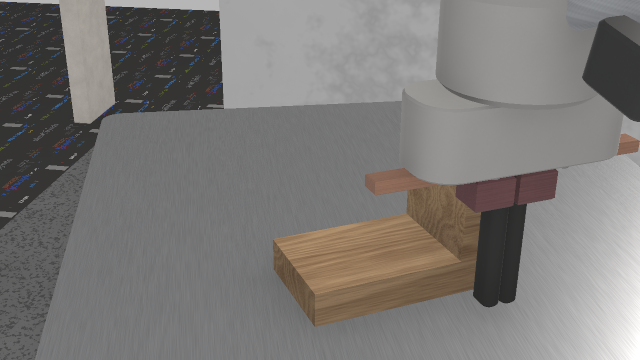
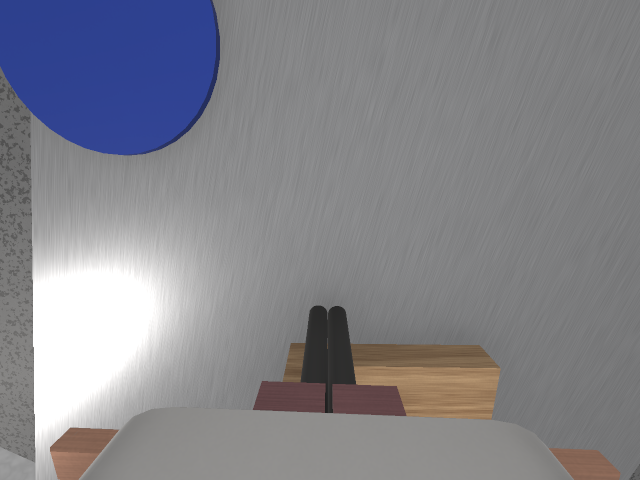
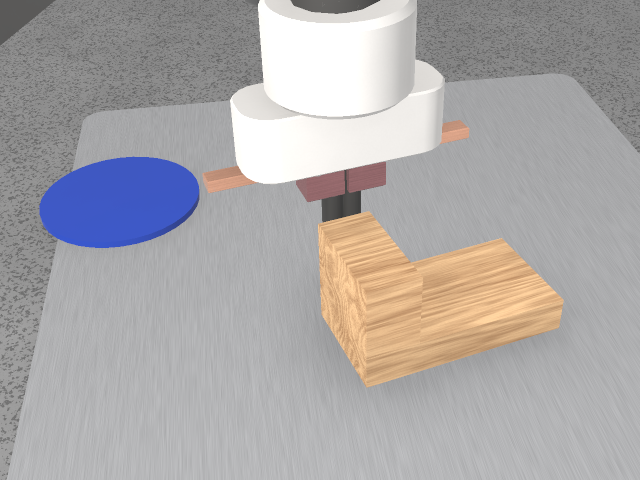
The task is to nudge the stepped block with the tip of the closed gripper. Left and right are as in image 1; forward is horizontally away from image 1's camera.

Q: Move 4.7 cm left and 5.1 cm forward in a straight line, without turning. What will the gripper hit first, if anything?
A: The stepped block
